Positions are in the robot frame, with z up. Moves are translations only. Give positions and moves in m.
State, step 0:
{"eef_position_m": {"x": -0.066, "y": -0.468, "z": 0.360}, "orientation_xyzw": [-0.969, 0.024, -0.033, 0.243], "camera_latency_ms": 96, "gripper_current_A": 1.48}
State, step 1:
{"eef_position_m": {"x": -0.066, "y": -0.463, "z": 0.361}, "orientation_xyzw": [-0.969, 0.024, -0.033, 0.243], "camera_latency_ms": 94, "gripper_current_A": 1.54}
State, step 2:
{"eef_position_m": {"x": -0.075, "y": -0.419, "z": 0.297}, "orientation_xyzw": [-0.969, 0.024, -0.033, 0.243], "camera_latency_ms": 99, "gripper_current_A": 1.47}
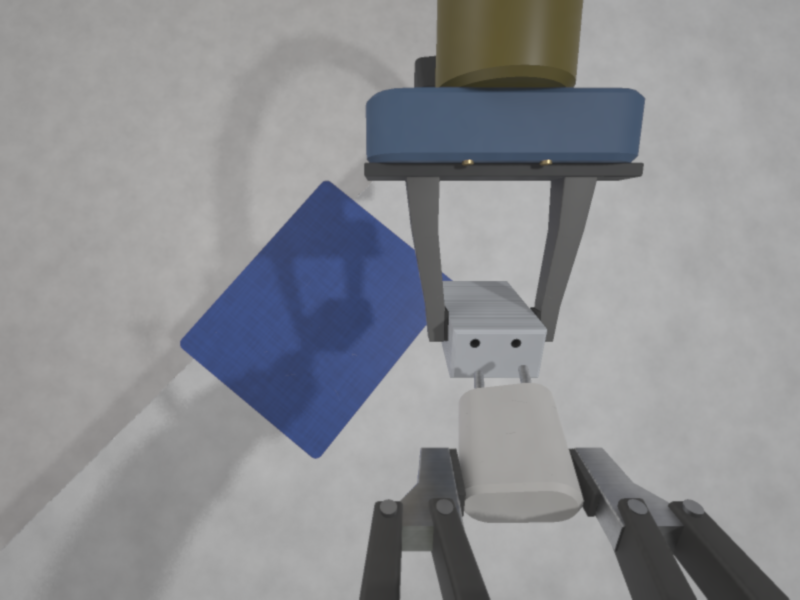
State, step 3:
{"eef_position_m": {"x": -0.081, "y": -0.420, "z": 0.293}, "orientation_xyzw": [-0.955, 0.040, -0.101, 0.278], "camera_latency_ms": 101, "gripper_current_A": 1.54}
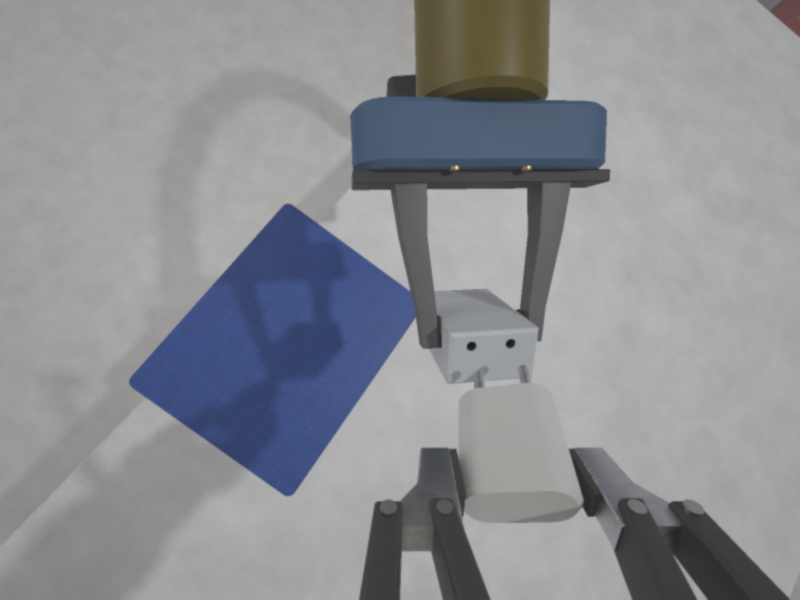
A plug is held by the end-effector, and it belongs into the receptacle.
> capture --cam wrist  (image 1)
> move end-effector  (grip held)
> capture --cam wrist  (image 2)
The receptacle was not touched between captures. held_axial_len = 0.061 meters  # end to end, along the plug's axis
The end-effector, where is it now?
{"x": -0.081, "y": -0.420, "z": 0.293}
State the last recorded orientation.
[-0.955, 0.040, -0.101, 0.278]
